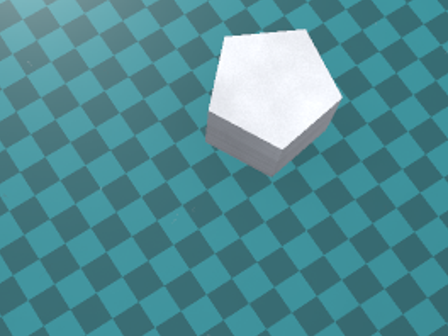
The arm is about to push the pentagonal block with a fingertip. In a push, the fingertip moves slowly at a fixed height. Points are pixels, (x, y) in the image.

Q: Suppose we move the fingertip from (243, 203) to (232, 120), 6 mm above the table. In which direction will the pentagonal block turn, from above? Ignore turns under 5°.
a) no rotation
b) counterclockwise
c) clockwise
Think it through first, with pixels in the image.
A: In the image, it goes mostly up.
The center of mass is at (267, 101). Projected to the push's height, it's at (264, 112).
The push's line passes left of the center of mass.
Pushing up, left of the center of mass, turns it clockwise.
Answer: c
